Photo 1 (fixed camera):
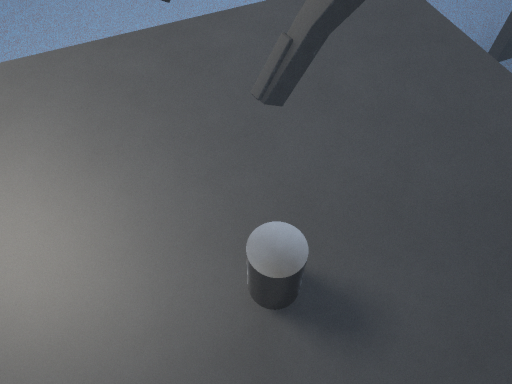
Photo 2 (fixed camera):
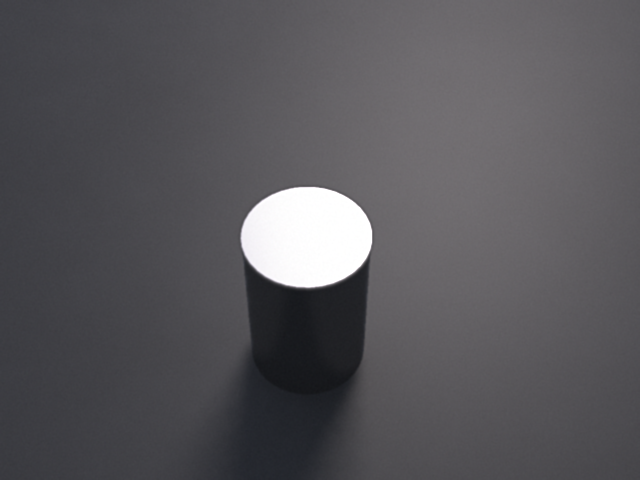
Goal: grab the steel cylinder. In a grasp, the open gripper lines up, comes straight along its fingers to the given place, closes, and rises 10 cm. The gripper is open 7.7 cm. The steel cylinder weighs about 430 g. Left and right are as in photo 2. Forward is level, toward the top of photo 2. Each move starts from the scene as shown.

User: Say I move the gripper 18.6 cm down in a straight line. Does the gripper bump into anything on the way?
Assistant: Yes

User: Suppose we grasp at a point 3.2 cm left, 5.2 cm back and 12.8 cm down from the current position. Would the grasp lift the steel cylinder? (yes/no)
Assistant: yes

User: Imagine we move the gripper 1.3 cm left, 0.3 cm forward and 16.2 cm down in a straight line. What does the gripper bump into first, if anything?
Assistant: The steel cylinder

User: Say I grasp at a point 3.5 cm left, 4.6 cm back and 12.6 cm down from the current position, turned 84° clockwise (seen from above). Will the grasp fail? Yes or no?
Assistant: No

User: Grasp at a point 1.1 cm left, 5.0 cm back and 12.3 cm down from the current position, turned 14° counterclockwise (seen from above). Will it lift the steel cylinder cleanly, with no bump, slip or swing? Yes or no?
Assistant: No

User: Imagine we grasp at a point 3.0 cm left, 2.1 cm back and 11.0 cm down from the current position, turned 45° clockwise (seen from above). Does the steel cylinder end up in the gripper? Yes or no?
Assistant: No
